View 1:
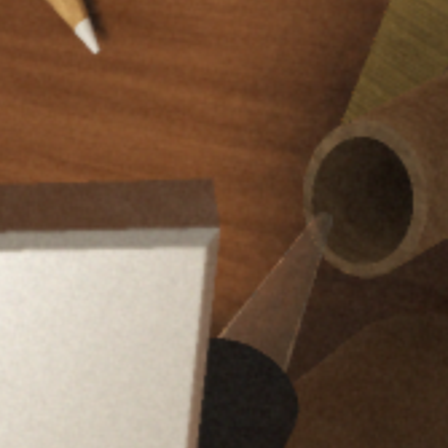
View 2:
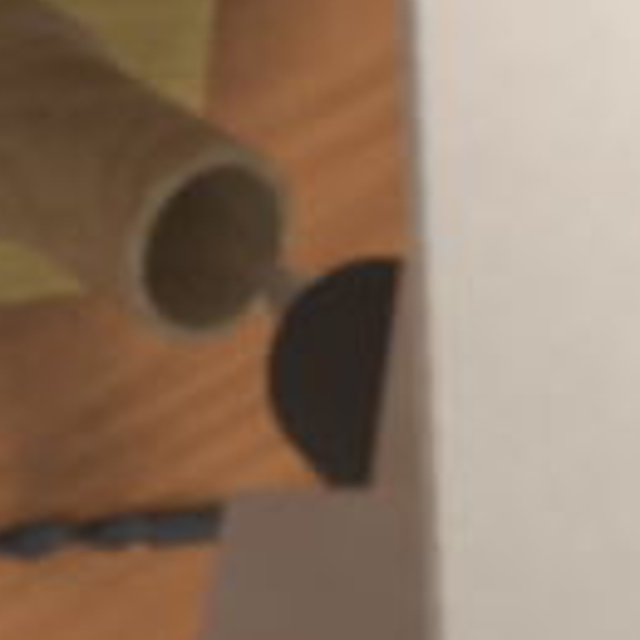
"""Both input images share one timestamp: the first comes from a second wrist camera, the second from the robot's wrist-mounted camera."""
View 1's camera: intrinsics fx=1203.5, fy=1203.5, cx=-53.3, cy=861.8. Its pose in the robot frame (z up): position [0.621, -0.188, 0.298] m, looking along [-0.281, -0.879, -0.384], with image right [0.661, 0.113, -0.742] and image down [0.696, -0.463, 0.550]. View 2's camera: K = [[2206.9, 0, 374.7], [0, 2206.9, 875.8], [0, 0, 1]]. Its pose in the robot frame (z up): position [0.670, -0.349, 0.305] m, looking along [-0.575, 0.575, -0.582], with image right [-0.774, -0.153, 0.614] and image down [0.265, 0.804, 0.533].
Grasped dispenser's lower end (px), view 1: [323, 219]
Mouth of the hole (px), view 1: [360, 202]
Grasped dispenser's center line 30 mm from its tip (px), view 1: [234, 387]
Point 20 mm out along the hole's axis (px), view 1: [260, 258]
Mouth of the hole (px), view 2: [213, 249]
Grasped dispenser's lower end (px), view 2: [264, 273]
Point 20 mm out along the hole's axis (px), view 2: [350, 337]
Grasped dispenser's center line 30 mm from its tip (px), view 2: [366, 363]
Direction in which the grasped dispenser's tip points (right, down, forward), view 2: [-0.30, -0.46, 0.84]
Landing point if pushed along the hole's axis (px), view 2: [220, 245]
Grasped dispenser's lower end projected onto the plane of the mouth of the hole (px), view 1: [355, 201]
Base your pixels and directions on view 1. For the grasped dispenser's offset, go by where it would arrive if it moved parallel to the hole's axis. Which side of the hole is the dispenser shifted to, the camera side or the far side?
The far side, 0.6 mm.
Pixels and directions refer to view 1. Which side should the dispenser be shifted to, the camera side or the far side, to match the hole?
The camera side, 0.6 mm.
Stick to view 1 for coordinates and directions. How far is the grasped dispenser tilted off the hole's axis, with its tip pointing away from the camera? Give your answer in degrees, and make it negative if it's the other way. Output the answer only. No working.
6
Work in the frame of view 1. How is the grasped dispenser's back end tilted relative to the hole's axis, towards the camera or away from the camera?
Towards
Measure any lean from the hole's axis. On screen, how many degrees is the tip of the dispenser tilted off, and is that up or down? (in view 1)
23°, up
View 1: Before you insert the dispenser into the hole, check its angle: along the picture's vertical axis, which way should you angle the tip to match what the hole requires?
Down
